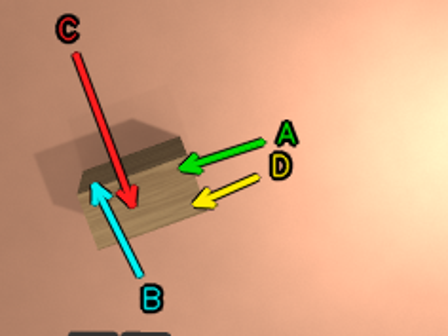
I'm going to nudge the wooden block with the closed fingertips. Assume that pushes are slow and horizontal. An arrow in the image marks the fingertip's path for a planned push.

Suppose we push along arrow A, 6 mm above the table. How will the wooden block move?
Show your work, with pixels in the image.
The push goes from (261, 142) to (182, 168).
In the image, it goes mostly left.
The center of mass is at (141, 189). Projected to the push's height, it's at (140, 182).
The push's line passes through the center of mass.
Pushing left, through the center of mass, slides it with almost no turn.
Answer: It slides along with almost no turn.
